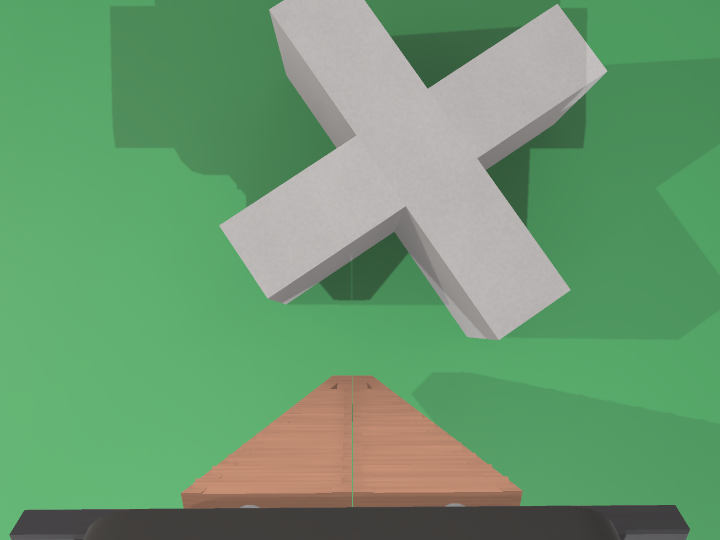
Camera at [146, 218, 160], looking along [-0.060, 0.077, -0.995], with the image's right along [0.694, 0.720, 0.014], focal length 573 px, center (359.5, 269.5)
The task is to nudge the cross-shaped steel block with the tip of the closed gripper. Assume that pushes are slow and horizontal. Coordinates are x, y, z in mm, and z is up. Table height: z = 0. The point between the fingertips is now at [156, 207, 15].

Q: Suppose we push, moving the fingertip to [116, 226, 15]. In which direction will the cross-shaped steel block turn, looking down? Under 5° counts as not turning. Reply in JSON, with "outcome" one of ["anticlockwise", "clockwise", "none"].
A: {"outcome": "clockwise"}

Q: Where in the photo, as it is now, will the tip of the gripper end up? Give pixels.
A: [295, 218]

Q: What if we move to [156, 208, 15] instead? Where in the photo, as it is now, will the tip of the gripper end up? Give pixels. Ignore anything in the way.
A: [354, 384]

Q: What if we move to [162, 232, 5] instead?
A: [431, 333]

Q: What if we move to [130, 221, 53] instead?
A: [305, 255]
